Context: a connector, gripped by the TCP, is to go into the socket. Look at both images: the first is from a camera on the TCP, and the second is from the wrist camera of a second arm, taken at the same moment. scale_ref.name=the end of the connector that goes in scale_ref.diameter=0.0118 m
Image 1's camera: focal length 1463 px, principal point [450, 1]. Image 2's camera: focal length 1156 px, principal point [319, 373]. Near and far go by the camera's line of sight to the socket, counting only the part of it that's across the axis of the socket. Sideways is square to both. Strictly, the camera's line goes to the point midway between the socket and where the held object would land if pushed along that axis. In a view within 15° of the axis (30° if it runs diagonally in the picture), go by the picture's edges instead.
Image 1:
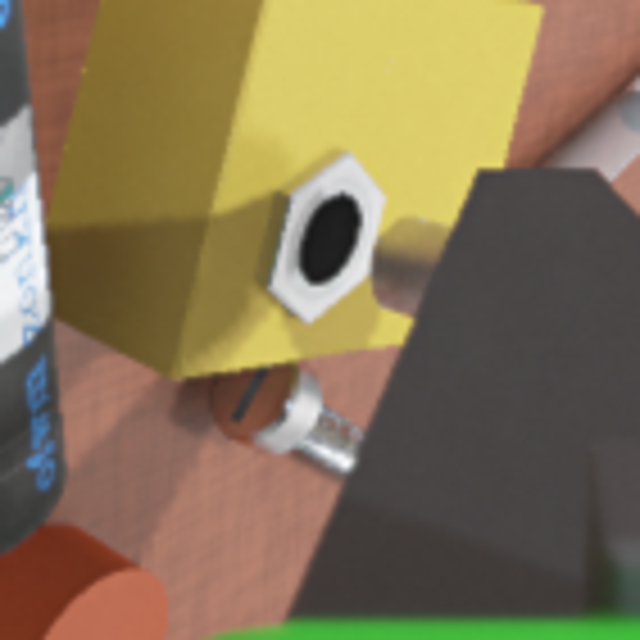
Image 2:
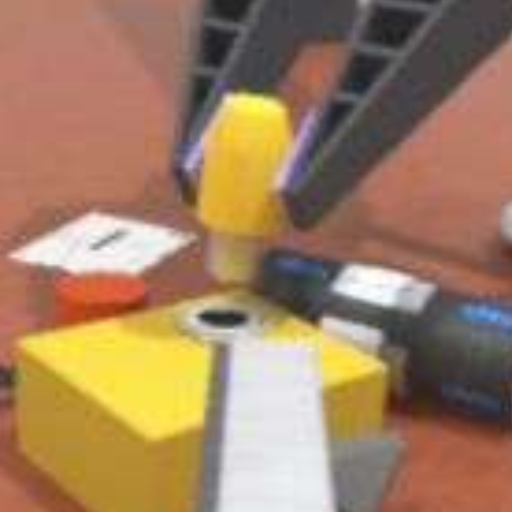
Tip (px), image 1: [389, 259]
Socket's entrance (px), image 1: [330, 239]
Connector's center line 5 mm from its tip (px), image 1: [422, 269]
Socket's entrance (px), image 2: [223, 318]
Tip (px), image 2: [231, 276]
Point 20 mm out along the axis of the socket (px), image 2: [228, 234]
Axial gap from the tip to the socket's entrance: 10 mm
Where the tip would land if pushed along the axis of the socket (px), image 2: [228, 318]
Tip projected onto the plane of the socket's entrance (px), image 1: [326, 233]

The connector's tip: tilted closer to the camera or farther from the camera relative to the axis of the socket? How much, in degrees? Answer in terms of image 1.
Farther, 2.1°

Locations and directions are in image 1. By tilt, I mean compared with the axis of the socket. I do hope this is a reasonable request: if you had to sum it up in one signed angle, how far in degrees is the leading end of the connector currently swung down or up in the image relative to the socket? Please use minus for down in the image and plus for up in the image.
-5.4°

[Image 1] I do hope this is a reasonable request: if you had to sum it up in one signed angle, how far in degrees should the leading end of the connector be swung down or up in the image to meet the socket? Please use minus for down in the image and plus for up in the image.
+5.4°

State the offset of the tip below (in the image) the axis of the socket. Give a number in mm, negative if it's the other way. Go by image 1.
0

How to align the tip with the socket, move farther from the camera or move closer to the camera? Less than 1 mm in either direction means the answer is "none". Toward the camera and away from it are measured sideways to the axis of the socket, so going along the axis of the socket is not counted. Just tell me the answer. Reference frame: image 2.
none

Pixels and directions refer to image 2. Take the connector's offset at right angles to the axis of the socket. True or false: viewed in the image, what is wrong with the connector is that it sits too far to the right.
True

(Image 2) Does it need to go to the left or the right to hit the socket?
left
